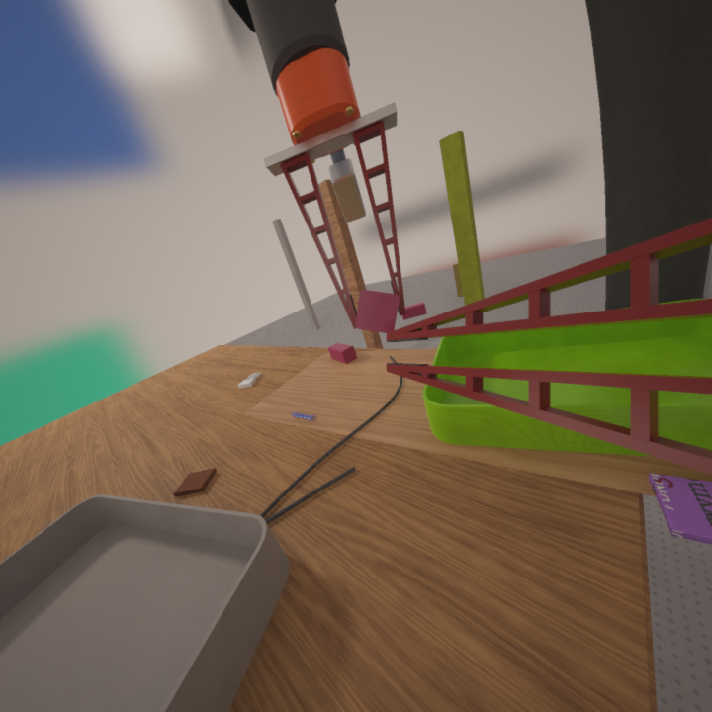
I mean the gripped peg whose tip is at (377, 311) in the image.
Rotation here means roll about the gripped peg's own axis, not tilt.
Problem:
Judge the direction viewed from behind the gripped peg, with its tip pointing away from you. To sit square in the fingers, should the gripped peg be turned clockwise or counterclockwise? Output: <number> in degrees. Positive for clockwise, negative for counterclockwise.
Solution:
+24
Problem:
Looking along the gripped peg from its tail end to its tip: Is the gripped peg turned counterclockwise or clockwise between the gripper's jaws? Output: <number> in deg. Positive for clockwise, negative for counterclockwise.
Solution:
-24
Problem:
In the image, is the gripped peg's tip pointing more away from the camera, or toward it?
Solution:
toward
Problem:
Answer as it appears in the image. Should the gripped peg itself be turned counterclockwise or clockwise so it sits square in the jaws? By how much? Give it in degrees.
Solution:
counterclockwise, 24 degrees
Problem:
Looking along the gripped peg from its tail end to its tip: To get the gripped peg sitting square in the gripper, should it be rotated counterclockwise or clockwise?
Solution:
clockwise
